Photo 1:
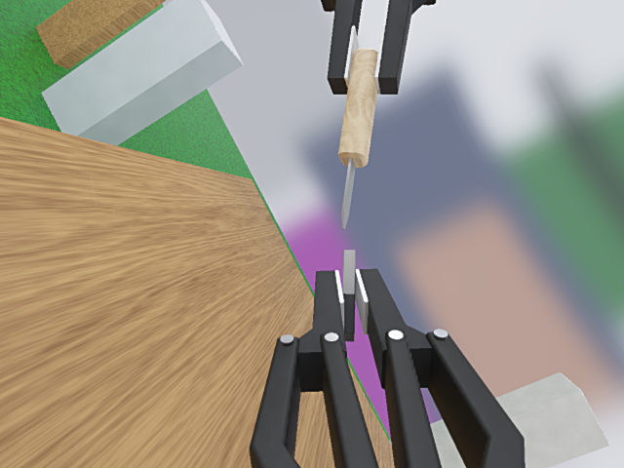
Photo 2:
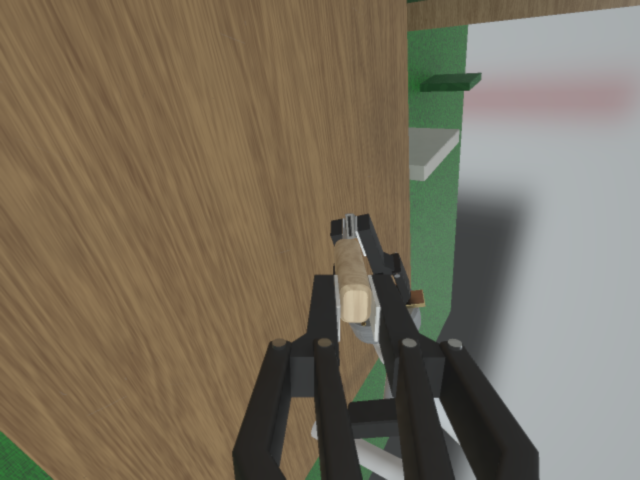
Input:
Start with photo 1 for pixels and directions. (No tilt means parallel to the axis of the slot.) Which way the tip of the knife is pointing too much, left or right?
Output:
It points too much to the left.
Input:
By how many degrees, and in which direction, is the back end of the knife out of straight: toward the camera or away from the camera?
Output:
21°, toward the camera
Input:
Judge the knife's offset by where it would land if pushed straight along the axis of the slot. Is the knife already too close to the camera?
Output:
Yes
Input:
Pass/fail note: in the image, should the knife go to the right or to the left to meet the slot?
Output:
To the right
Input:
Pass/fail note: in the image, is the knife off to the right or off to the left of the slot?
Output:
Off to the left
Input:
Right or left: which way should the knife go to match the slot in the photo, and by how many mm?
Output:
Right, 4.1 mm
